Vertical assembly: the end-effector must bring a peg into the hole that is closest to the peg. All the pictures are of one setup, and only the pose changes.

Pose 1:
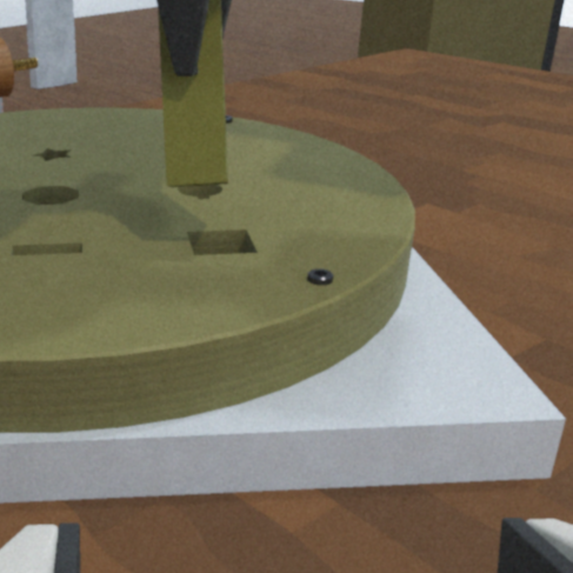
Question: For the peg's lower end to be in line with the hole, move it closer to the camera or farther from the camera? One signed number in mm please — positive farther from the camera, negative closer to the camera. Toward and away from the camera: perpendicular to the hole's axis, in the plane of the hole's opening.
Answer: +1.2

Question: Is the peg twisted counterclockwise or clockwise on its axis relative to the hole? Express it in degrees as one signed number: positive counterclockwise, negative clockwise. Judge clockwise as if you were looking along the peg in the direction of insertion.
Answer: -10

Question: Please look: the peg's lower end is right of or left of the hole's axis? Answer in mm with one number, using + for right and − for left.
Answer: -5.7

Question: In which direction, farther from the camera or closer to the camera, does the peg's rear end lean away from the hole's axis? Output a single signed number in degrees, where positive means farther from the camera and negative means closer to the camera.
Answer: +19

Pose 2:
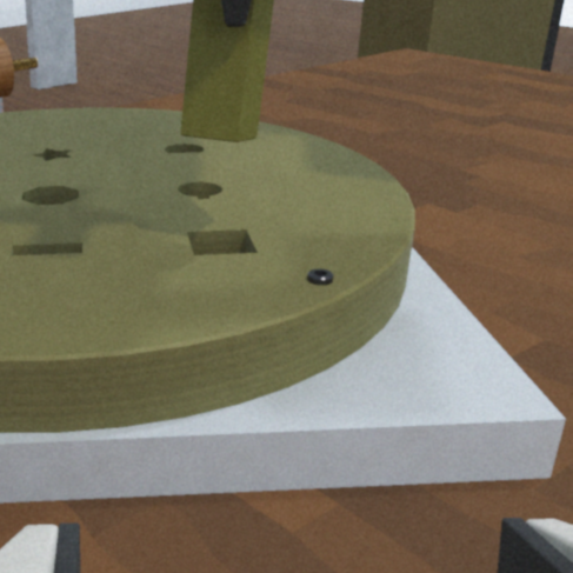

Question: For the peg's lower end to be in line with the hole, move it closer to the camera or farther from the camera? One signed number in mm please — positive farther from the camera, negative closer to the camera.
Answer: +1.2

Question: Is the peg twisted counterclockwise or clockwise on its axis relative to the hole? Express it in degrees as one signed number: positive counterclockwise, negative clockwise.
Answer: -30

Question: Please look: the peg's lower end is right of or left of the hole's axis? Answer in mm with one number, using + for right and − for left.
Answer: -1.3

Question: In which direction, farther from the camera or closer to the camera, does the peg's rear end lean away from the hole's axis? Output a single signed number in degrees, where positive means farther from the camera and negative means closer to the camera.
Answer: +10

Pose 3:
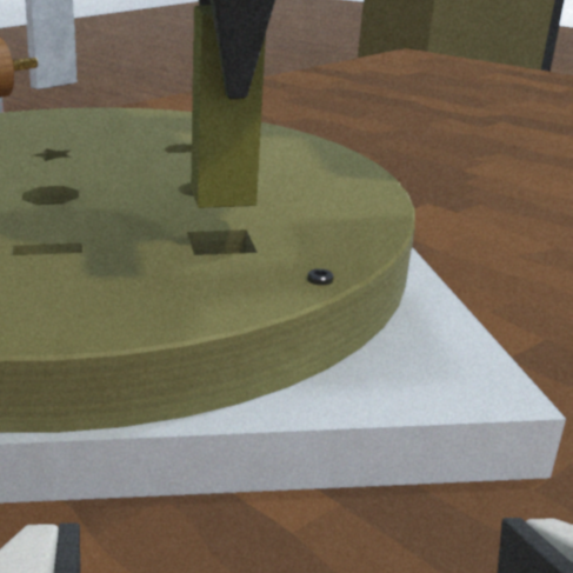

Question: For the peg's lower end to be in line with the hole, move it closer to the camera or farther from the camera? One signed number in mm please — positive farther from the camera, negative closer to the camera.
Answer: 0.0

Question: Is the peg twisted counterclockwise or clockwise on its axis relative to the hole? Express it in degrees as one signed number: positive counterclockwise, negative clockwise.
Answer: 0

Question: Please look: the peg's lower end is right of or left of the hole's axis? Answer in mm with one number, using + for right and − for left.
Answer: 0.0

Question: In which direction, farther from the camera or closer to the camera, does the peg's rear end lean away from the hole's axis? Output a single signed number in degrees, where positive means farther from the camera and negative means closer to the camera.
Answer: 0

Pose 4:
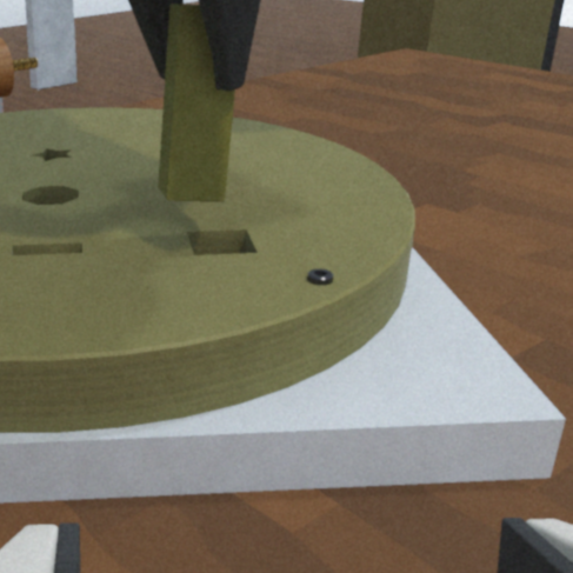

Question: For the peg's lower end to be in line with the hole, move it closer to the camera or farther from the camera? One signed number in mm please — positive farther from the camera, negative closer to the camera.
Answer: -0.2

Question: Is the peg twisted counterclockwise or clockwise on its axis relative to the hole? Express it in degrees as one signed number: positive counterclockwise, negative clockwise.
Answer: +4

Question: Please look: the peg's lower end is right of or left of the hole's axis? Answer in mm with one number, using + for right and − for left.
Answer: -7.5

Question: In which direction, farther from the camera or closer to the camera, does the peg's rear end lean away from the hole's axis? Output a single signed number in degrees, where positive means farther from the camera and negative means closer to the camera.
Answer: +8

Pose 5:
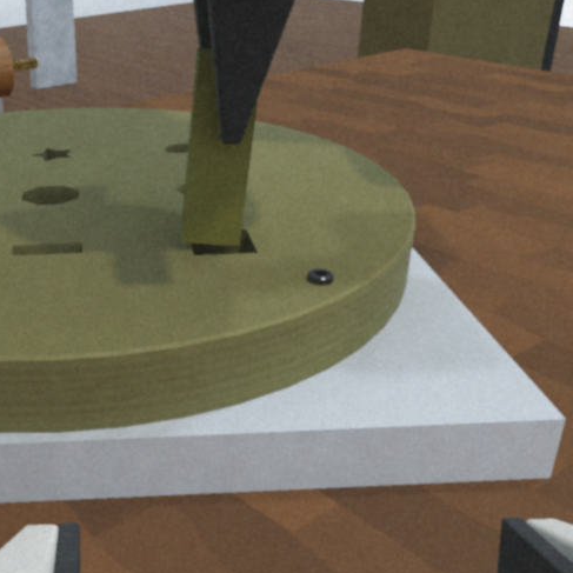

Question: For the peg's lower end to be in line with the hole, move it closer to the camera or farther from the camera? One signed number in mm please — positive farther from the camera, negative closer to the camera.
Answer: -0.5

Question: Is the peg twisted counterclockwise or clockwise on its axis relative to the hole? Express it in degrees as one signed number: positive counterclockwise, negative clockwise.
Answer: -6

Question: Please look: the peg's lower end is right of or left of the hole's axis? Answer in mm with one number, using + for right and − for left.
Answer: -2.8

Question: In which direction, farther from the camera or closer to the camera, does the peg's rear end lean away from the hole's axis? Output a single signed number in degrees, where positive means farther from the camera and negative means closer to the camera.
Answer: +1

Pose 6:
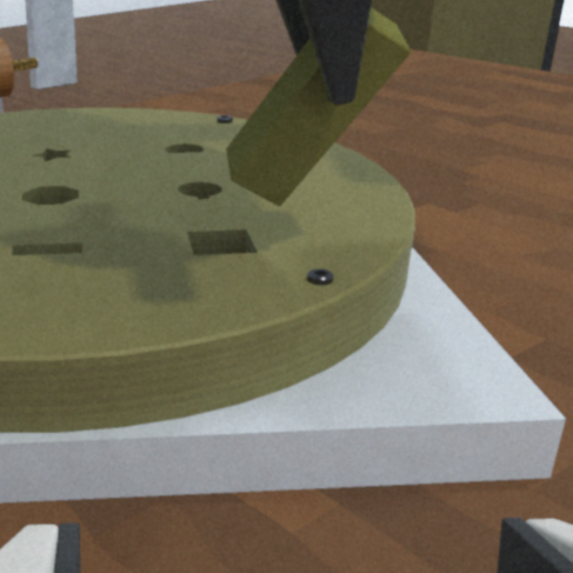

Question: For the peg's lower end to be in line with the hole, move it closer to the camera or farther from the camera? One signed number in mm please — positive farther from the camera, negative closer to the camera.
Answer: +4.1

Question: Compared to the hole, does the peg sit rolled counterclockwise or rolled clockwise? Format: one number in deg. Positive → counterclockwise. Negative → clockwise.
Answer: 0

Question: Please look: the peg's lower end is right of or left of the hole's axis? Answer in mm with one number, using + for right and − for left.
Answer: +6.4

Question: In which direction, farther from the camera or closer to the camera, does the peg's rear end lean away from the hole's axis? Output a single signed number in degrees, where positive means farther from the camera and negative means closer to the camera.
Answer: -9

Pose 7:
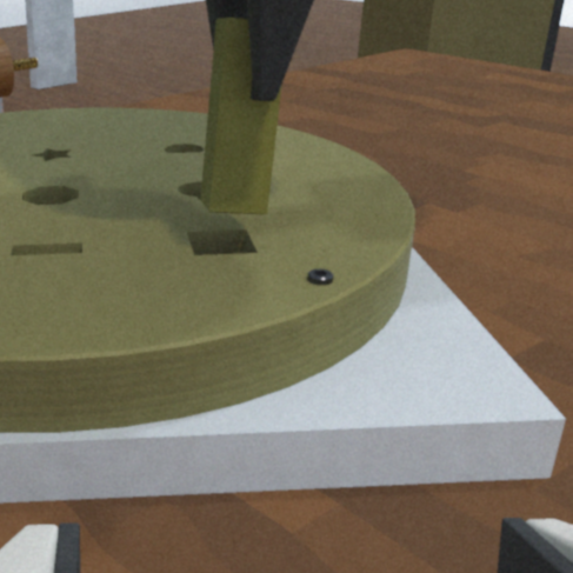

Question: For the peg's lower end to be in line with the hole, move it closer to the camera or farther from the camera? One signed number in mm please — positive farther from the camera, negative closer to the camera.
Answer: -0.5

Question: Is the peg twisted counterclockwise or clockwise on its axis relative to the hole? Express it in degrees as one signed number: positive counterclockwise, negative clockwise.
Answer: +1

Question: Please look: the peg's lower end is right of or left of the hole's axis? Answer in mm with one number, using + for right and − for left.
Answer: +2.4

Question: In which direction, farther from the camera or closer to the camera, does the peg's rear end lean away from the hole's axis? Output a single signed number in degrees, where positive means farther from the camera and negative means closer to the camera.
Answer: +10

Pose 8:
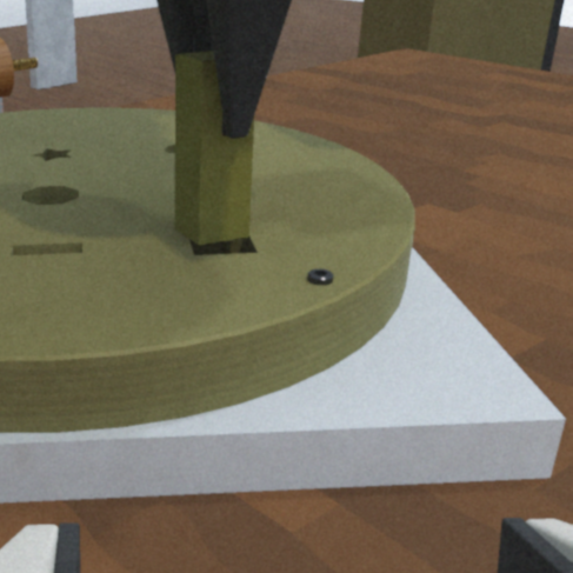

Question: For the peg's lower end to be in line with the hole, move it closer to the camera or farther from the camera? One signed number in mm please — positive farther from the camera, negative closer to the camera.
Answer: -3.7

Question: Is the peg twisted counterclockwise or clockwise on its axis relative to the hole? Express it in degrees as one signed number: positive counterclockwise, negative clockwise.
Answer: +19

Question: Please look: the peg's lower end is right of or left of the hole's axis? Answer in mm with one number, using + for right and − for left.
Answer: -2.4

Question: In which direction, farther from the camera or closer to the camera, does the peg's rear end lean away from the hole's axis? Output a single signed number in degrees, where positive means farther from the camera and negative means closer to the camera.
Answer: +3
